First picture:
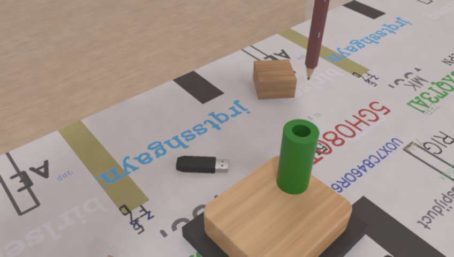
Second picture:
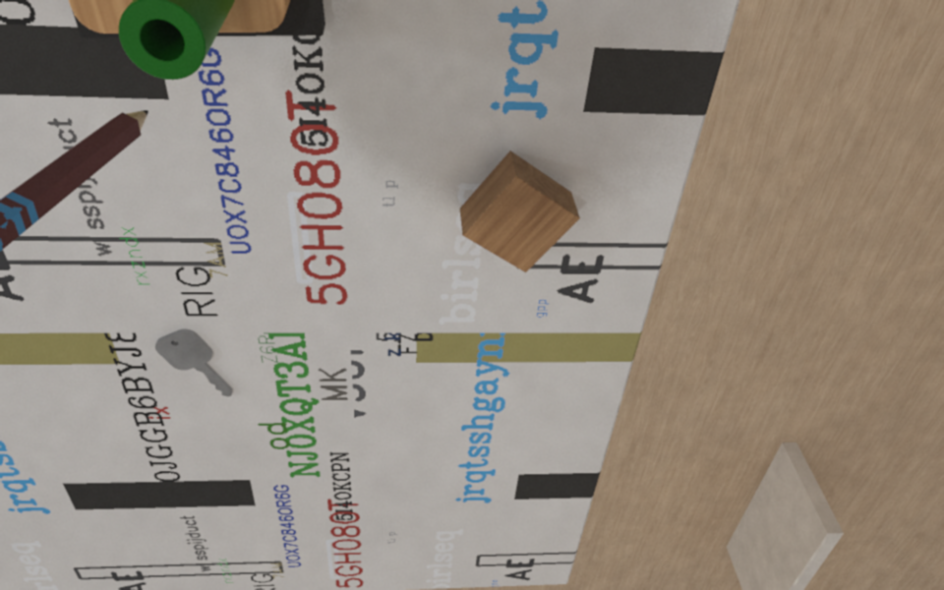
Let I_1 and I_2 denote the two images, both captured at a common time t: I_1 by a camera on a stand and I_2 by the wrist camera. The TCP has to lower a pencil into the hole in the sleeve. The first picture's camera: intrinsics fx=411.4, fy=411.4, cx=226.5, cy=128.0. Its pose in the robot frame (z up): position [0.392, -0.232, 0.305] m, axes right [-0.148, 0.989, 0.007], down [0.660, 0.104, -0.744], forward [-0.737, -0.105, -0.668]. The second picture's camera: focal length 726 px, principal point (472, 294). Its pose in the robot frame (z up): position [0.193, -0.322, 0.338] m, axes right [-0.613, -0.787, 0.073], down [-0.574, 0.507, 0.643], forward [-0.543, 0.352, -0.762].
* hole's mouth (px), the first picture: (301, 130)
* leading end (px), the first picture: (308, 79)
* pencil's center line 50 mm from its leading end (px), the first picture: (319, 14)
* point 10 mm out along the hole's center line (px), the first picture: (303, 119)
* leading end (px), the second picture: (147, 111)
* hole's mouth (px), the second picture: (162, 40)
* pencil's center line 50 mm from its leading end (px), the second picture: (50, 186)
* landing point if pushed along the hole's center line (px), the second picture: (180, 55)
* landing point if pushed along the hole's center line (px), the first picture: (300, 124)
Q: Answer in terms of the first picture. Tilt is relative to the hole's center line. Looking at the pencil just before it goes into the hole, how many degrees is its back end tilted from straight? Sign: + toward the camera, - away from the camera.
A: +10.0°
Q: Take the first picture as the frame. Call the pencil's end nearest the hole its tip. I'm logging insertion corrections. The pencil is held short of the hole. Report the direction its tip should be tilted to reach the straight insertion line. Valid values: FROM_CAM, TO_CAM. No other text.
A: TO_CAM
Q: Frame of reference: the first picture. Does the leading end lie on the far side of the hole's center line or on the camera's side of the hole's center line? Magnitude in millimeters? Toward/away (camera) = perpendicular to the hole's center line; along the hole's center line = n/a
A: far side, 6.2 mm
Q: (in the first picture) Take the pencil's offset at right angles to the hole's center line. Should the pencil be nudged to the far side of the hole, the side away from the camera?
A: No
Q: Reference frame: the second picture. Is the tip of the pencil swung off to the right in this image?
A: Yes.
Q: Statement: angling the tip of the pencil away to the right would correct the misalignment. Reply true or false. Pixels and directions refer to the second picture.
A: false
